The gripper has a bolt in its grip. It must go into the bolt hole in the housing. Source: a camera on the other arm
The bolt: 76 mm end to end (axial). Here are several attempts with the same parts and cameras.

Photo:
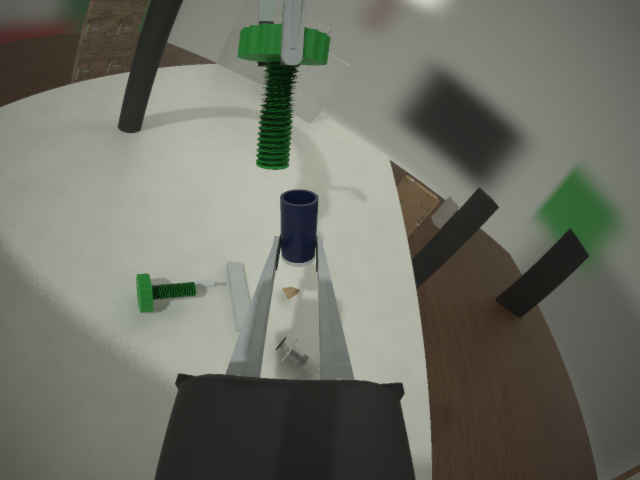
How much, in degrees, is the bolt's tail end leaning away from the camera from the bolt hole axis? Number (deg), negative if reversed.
4

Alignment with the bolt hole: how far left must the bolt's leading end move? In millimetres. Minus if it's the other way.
-16.4

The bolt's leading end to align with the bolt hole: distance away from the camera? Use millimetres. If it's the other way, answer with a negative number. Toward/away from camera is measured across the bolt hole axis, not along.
4.9

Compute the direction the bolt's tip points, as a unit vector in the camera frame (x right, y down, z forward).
[-0.12, 0.86, 0.49]

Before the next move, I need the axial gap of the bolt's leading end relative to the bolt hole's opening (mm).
23.1

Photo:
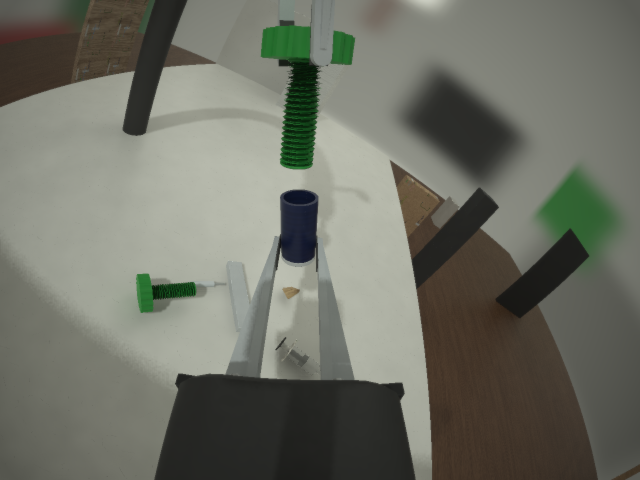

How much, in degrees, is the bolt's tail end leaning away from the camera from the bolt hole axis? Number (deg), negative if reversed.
0

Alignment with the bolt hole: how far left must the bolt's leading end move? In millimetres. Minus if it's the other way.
-2.4

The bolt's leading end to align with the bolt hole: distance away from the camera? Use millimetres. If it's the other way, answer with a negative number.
3.1

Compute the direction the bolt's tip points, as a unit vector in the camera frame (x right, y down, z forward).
[-0.11, 0.83, 0.55]

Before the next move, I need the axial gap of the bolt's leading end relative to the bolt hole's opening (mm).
23.0

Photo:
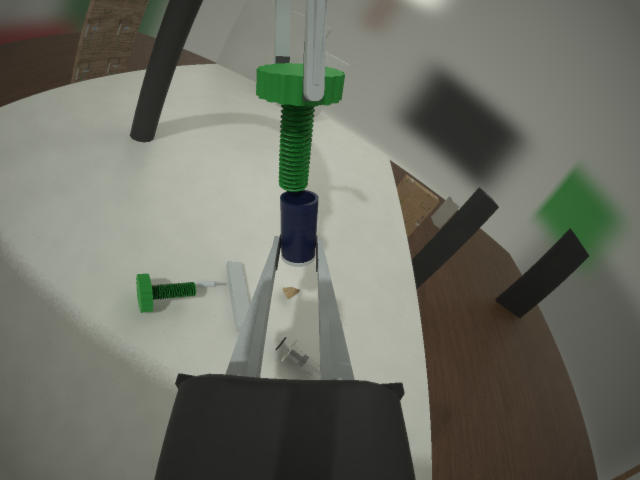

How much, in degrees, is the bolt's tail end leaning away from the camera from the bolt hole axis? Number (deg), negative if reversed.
-9

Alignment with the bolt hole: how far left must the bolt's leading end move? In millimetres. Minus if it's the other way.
-4.2

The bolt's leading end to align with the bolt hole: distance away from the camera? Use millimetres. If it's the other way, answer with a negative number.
-12.3

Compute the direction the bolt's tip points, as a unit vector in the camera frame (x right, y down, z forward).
[-0.10, 0.73, 0.68]

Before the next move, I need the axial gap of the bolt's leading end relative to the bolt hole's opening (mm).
3.5

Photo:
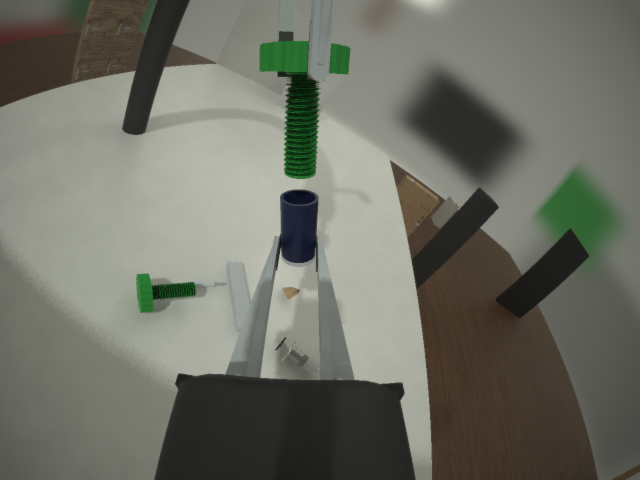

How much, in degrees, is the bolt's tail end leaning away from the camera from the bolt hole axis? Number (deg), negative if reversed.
0

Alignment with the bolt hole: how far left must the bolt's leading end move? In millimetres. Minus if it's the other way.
0.0

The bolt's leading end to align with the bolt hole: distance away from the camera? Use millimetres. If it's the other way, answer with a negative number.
0.0

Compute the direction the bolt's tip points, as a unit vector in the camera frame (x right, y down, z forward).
[-0.06, 0.82, 0.56]

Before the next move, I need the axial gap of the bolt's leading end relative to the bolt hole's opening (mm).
16.2

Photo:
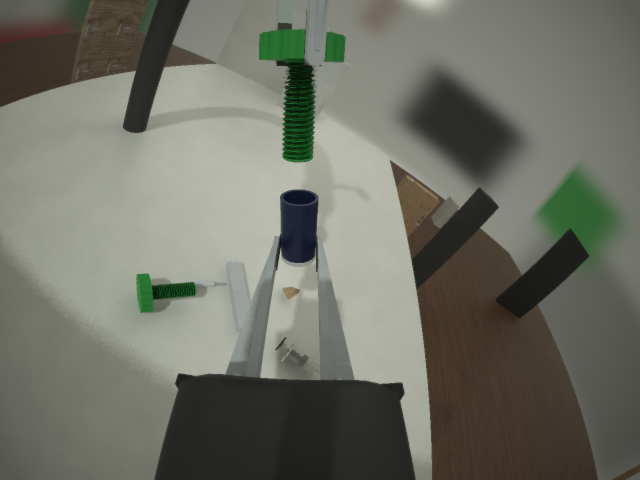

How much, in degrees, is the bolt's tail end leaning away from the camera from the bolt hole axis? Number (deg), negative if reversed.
0

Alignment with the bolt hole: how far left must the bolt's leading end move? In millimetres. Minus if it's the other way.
-1.7

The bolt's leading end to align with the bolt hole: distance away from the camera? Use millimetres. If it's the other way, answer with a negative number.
-9.0

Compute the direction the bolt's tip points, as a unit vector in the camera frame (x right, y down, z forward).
[-0.06, 0.82, 0.56]

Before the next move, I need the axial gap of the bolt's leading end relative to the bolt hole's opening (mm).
23.2

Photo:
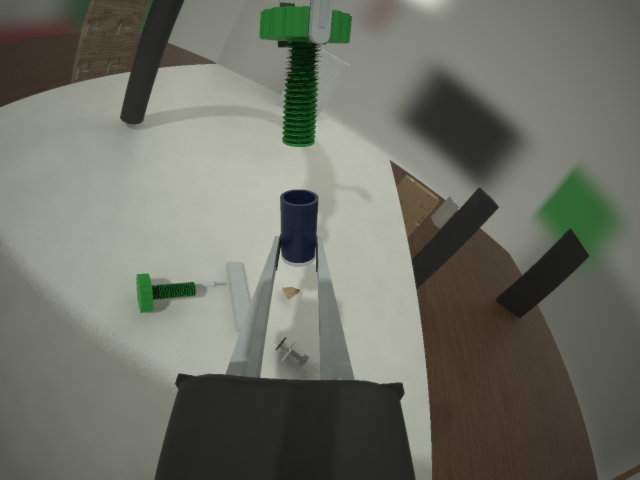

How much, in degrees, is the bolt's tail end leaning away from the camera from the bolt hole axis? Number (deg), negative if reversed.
-2

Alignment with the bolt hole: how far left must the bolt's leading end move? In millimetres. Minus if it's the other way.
-1.5

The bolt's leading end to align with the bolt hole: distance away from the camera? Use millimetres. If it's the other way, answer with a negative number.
-3.5

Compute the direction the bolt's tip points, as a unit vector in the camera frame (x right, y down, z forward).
[-0.07, 0.80, 0.60]

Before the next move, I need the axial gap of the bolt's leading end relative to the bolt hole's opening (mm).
34.8

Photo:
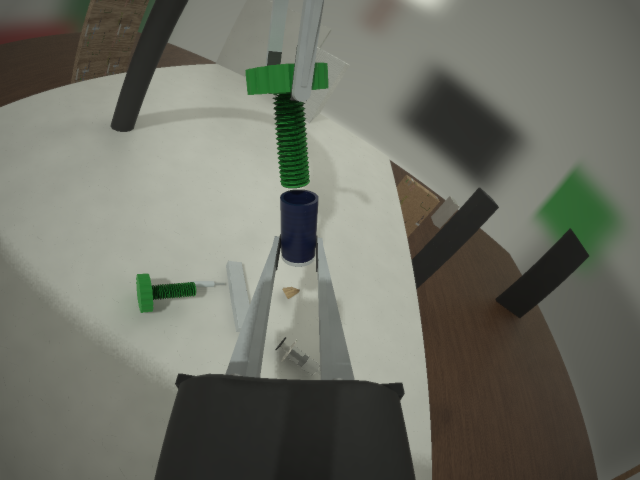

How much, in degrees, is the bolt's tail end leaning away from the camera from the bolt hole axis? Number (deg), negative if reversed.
2

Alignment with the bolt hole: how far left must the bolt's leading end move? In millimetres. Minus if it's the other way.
-2.8

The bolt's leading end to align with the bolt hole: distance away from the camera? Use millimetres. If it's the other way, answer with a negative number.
-11.4

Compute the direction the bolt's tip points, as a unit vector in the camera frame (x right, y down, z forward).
[0.04, 0.84, 0.54]

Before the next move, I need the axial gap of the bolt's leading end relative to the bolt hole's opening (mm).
4.7

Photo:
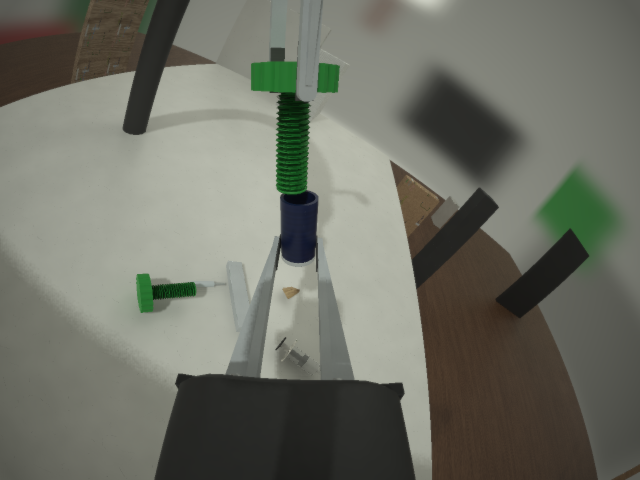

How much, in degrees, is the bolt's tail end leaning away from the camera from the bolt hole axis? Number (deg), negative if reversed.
1

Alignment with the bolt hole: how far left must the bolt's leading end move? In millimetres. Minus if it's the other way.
-5.0

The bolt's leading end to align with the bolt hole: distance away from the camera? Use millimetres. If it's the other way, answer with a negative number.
-0.4

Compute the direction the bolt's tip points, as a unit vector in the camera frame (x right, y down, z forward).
[-0.06, 0.83, 0.55]

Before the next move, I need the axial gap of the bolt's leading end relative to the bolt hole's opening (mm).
5.7
